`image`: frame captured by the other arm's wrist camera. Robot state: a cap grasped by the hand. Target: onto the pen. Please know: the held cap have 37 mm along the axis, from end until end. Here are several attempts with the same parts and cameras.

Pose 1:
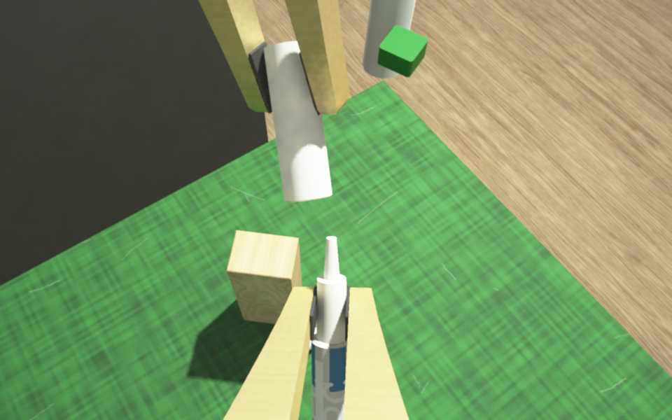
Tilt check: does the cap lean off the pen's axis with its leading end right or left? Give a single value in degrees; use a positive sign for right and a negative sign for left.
+7
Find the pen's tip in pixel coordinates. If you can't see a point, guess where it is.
(331, 237)

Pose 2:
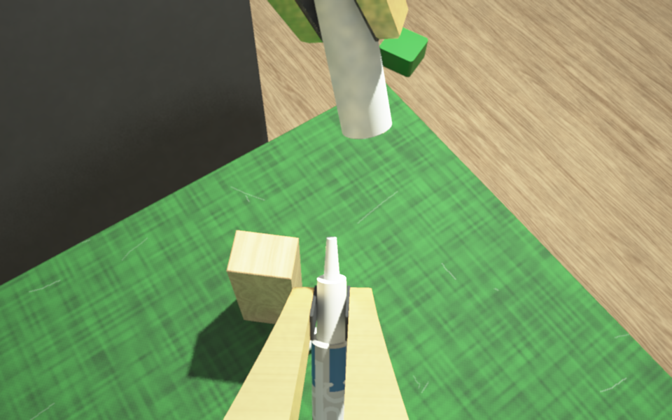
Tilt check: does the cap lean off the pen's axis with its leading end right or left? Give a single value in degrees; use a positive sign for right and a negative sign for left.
+11
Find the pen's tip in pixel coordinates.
(331, 237)

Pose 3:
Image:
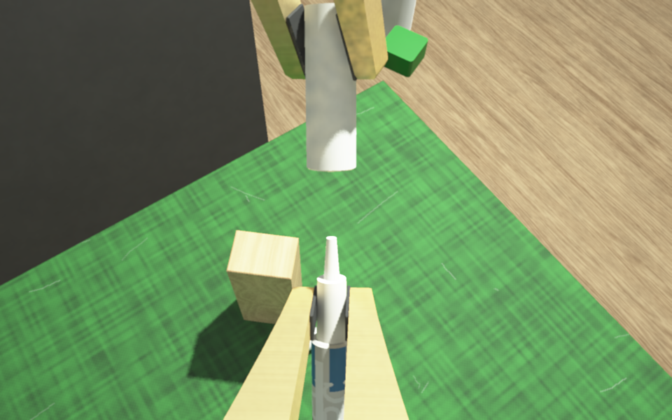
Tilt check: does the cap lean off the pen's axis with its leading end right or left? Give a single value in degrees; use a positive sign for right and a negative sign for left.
0
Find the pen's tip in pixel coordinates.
(331, 237)

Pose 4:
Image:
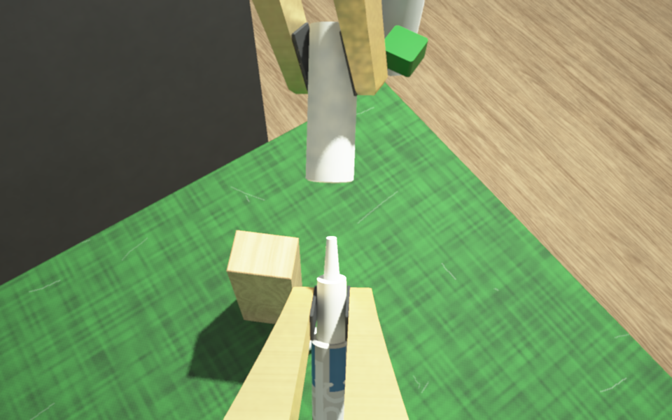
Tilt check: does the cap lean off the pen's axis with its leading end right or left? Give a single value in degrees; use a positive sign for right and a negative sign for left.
-2
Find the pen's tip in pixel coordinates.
(331, 237)
